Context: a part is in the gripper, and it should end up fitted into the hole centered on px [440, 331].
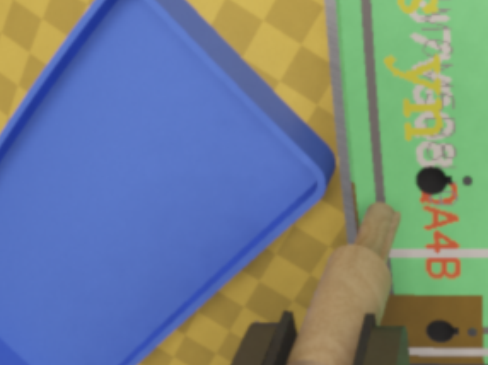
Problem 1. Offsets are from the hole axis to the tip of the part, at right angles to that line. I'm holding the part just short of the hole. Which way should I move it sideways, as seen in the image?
Right.

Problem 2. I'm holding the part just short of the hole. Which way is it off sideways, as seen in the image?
Left.

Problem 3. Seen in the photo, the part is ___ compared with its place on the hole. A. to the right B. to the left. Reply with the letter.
B

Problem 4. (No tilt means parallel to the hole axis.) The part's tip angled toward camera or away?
toward

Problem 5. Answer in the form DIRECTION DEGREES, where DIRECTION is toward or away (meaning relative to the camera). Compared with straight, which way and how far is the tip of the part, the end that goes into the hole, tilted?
toward 13

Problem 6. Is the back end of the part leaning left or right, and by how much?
Left, 3°

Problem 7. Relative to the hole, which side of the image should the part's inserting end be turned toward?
Left

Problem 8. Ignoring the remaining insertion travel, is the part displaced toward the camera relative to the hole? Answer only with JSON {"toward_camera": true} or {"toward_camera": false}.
{"toward_camera": true}

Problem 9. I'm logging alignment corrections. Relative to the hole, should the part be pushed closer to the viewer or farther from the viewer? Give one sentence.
It should be pushed farther from the viewer.
